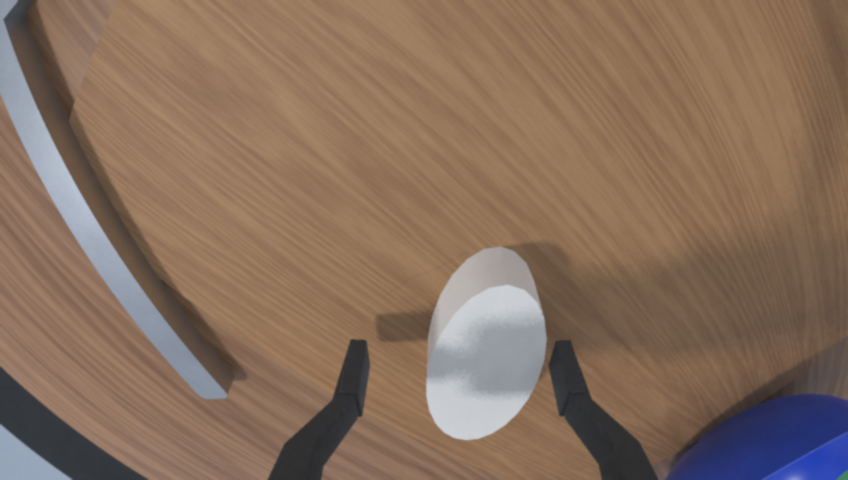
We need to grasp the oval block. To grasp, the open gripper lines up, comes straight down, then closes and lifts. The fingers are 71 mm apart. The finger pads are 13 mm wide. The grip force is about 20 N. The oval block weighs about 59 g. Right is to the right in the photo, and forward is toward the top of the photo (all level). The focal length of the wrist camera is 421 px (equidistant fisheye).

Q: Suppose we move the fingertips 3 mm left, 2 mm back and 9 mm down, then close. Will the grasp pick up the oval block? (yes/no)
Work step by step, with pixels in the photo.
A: Open fingertips: [364, 339] and [539, 340]
Their height above the table: 4 mm
Way in: clear.
The fingers overlap it by 17 mm from their tips.
Width at the pads: 42 mm
Once gripped, the pads press on it head-on.
Weight: about 59 g
Center of mass: [481, 358], 3 mm horizontally from the middle of where it's gripped
The pads can hold that.
Answer: yes
